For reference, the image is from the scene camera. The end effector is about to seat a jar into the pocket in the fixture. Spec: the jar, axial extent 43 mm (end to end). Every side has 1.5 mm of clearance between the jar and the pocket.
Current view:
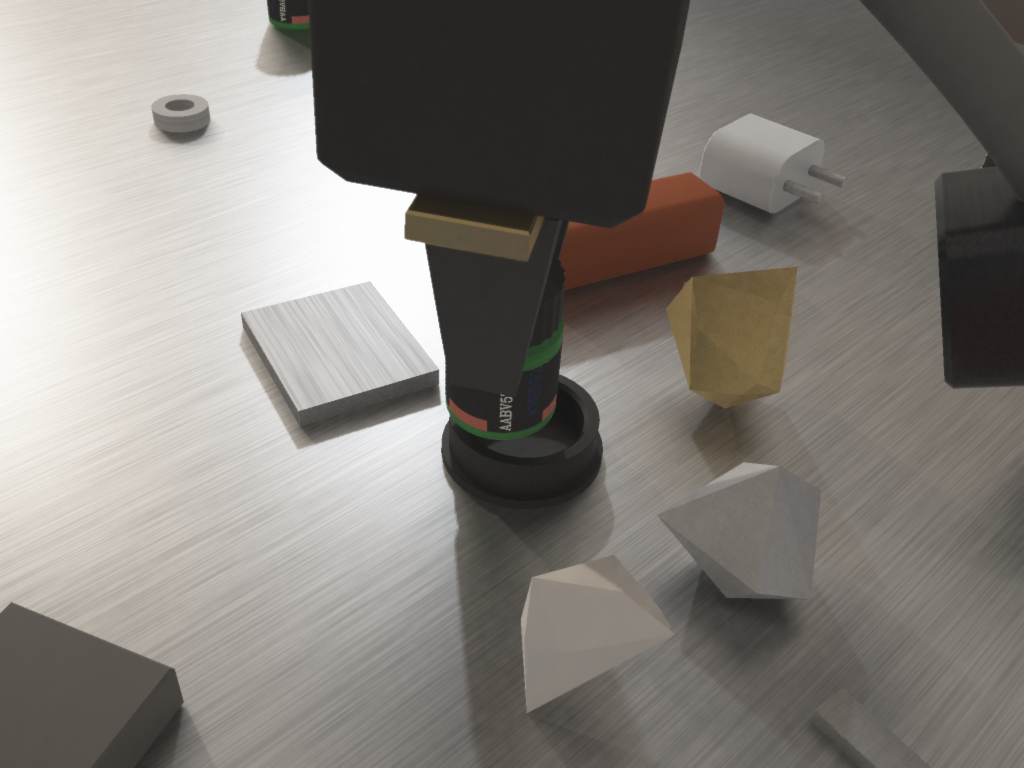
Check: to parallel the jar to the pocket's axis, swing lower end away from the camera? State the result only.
No
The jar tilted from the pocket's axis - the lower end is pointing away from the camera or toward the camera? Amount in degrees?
5° away
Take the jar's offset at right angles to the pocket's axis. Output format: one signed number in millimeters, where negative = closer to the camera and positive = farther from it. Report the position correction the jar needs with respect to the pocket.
1.3
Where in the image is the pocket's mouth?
(524, 413)
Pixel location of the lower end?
(500, 404)
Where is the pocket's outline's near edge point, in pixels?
(522, 454)
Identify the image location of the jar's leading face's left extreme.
(453, 401)
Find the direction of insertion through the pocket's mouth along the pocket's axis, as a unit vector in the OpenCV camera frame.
[-0.05, 0.78, 0.62]
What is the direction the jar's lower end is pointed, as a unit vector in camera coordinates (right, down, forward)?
[-0.04, 0.72, 0.69]
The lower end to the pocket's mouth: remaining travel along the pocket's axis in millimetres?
3.5 mm
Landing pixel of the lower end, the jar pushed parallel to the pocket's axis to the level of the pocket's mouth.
(500, 415)
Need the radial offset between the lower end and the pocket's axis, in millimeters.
6.6
